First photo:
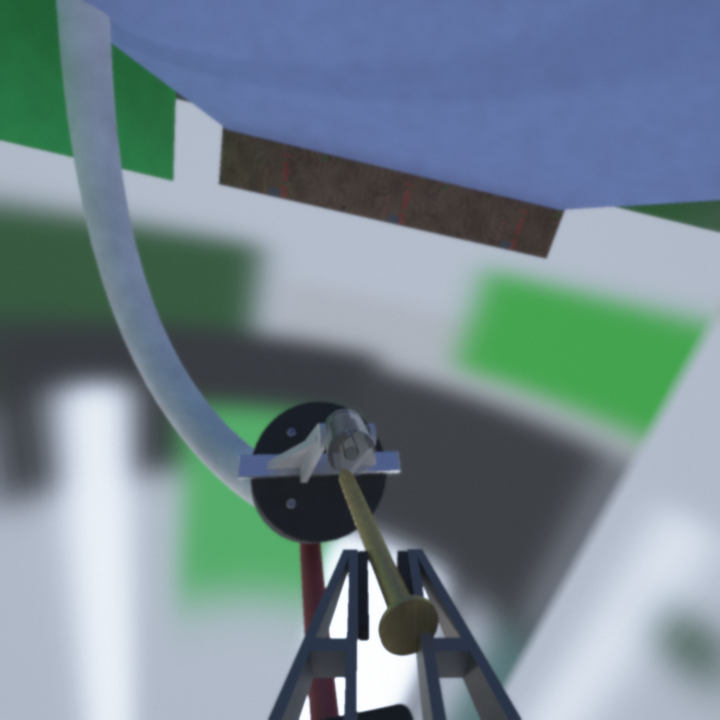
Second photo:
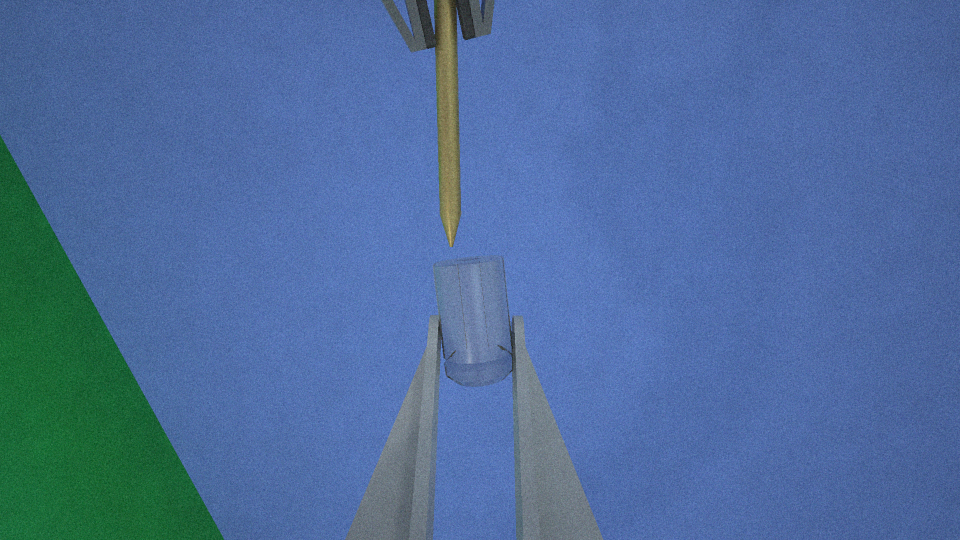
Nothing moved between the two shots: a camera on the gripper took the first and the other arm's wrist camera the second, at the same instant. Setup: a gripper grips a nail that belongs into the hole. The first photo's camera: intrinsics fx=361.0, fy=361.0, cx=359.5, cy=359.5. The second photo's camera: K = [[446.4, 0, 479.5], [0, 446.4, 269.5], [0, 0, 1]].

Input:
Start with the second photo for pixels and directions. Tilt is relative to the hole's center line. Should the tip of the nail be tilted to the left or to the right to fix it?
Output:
The tip should be tilted to the right.
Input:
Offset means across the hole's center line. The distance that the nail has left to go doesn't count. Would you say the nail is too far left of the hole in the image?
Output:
Yes
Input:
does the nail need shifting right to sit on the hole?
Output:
yes
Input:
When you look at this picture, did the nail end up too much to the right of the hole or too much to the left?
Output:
left
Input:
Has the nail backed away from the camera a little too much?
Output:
No
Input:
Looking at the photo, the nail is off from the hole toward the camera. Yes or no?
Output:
Yes
